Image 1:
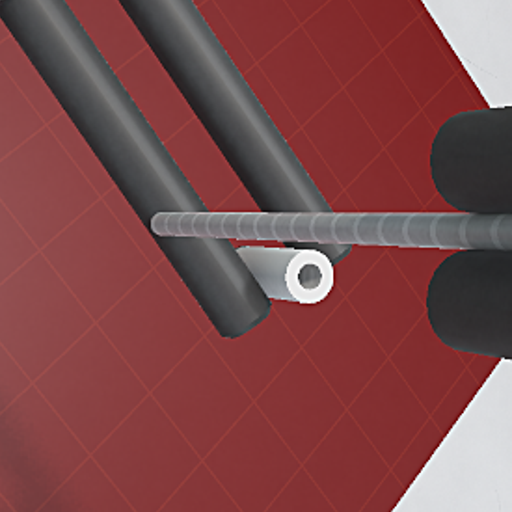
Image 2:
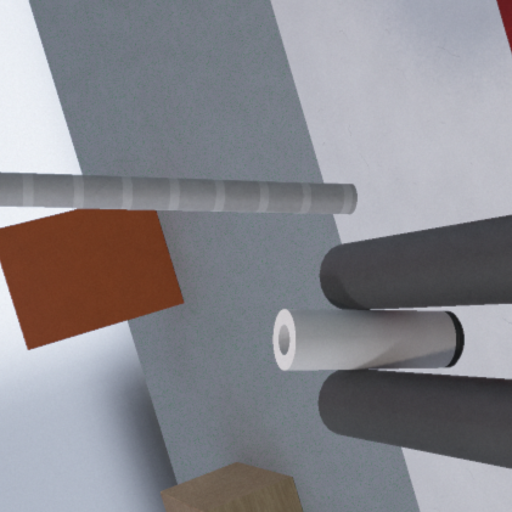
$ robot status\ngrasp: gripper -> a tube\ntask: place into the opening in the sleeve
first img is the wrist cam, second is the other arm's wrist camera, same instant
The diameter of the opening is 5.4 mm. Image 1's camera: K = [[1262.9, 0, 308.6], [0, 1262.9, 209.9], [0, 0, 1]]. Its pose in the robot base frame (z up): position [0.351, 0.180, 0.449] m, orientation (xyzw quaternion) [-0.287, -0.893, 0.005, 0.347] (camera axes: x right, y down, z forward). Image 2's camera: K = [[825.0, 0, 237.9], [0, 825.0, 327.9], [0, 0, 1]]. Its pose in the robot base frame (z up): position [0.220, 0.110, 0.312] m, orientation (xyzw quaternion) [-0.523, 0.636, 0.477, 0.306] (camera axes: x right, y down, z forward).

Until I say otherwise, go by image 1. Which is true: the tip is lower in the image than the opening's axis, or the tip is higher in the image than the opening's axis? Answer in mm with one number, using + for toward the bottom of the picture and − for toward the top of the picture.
-8.1
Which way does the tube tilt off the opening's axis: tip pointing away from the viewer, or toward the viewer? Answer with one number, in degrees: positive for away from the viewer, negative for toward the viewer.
-2
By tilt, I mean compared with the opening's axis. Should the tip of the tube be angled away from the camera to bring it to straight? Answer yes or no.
yes
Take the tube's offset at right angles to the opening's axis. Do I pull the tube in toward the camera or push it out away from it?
Push it out away from the camera, 32.4 mm.
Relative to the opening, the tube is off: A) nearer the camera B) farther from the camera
A
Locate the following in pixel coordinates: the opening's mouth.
[309, 276]
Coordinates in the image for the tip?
[161, 223]
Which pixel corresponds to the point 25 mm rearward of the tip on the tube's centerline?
[215, 225]
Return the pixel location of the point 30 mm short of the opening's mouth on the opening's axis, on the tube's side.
[385, 284]
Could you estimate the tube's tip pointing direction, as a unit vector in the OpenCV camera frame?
[-0.47, 0.00, 0.88]
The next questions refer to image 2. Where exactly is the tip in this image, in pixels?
[350, 199]
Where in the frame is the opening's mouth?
[284, 339]
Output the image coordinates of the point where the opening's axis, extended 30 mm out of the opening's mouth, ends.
[111, 340]
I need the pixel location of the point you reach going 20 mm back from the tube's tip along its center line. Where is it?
[216, 195]
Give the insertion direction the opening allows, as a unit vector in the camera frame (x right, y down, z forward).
[0.95, 0.00, 0.32]
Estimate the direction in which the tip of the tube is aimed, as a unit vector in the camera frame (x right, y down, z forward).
[0.95, -0.02, 0.30]
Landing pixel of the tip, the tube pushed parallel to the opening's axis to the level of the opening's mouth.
[352, 199]
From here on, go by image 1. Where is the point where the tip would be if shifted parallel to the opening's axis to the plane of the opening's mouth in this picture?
[161, 223]
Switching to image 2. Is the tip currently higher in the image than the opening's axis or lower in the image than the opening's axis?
higher
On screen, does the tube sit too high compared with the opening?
Yes
